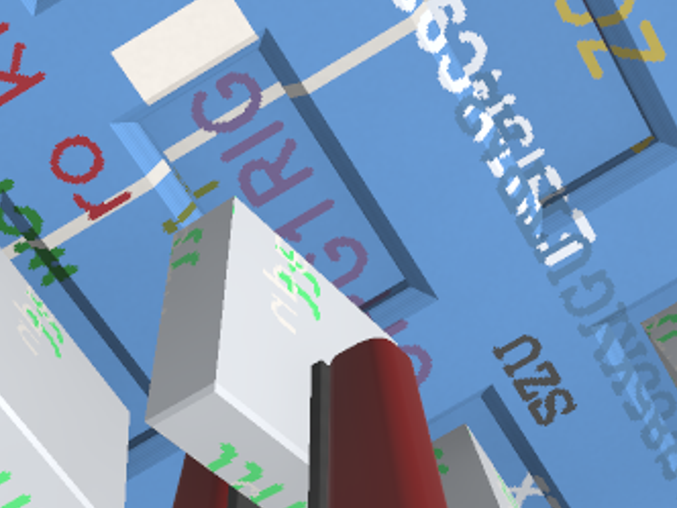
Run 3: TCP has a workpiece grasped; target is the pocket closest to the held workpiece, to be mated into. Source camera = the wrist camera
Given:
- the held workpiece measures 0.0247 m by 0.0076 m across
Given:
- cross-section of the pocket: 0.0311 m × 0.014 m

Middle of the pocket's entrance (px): (281,215)
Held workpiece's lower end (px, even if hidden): (289,287)
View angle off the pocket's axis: 24 degrees
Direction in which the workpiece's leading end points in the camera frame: [0.01, -0.62, 0.79]
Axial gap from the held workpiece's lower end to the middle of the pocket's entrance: 7.6 mm
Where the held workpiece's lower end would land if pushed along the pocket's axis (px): (282,254)
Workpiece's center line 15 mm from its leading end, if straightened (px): (305,365)
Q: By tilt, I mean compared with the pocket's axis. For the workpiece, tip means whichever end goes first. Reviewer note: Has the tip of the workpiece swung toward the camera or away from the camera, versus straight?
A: The tip has swung 16° toward the camera.
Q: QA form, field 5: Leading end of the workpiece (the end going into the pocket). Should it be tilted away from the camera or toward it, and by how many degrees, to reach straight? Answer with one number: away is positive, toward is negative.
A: 16°
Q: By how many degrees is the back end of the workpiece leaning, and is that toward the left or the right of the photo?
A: 10°, toward the left.
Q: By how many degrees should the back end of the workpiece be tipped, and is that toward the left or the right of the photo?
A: 10°, toward the right.
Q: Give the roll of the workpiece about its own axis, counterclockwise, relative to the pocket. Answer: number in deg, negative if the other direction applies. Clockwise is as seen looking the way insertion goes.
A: 9
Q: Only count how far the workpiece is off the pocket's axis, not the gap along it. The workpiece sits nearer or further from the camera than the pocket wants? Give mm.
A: Further, 4.3 mm.
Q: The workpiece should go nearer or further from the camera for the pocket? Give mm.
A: Nearer, 4.3 mm.
